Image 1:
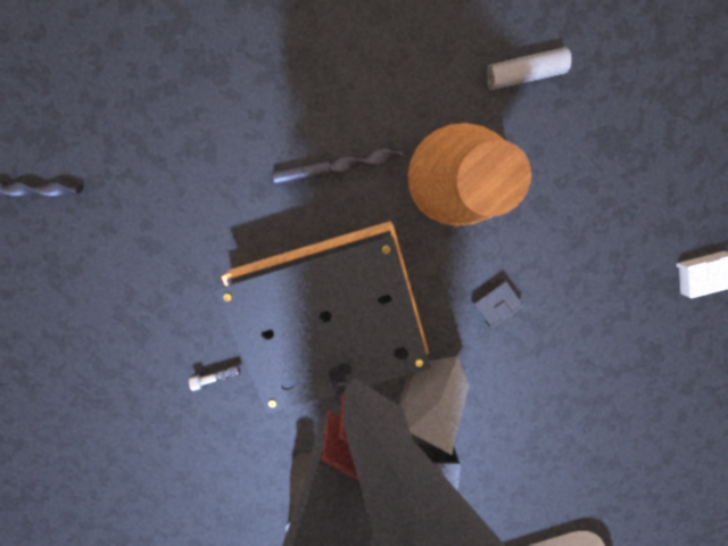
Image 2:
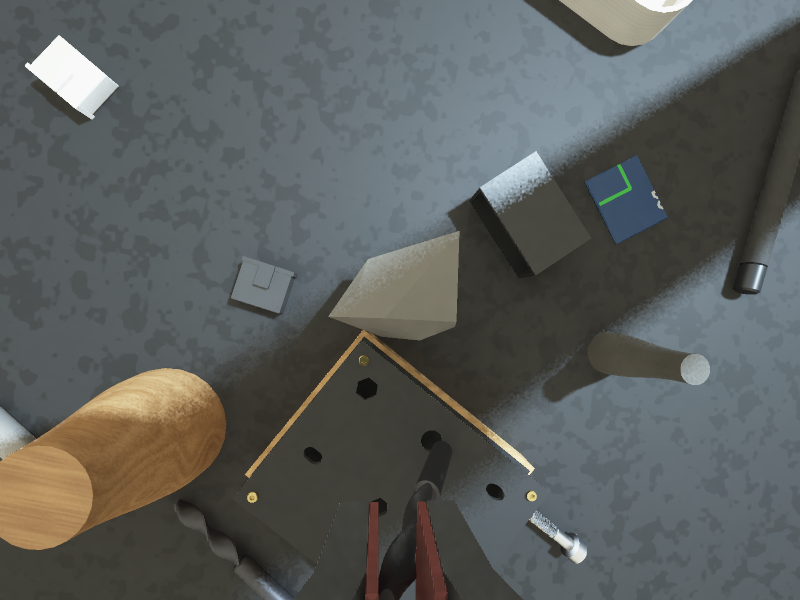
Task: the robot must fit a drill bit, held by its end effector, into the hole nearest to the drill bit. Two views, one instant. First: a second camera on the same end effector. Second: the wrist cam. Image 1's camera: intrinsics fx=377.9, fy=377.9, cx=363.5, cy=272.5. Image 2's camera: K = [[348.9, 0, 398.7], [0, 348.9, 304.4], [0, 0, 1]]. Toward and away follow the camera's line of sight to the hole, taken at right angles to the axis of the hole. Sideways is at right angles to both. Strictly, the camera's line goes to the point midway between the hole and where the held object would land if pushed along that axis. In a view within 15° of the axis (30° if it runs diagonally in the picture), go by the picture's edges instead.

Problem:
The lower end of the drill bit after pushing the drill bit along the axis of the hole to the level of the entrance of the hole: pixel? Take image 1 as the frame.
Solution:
(335, 372)
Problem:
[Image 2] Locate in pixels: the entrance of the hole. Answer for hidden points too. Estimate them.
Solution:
(431, 441)
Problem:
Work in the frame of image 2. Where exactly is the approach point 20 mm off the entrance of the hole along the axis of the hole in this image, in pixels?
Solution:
(440, 463)
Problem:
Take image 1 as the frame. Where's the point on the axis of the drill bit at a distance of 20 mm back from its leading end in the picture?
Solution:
(339, 383)
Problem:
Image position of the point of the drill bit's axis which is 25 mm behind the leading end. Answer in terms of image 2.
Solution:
(430, 482)
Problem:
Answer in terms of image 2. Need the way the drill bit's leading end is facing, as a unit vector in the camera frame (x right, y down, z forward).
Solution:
[0.27, -0.01, 0.96]
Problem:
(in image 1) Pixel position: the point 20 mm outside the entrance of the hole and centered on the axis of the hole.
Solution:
(342, 390)
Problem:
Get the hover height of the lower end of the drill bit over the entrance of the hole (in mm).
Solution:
1.4
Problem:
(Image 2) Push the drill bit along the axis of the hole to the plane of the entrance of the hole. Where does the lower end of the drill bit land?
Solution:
(441, 448)
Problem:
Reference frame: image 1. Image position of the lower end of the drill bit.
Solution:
(335, 373)
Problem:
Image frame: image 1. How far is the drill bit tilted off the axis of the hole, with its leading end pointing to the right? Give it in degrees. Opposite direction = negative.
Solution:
-8
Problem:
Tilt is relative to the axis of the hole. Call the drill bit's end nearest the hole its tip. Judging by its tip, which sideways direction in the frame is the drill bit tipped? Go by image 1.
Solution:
Left
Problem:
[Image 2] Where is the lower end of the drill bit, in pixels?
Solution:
(442, 450)
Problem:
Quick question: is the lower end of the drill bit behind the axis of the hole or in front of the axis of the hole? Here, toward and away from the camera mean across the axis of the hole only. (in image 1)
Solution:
behind
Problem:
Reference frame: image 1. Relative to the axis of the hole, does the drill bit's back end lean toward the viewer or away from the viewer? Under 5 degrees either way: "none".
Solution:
toward
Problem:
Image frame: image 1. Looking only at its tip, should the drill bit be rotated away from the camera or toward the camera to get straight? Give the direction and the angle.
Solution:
Toward the camera, 17°
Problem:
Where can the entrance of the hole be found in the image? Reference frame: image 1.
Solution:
(344, 369)
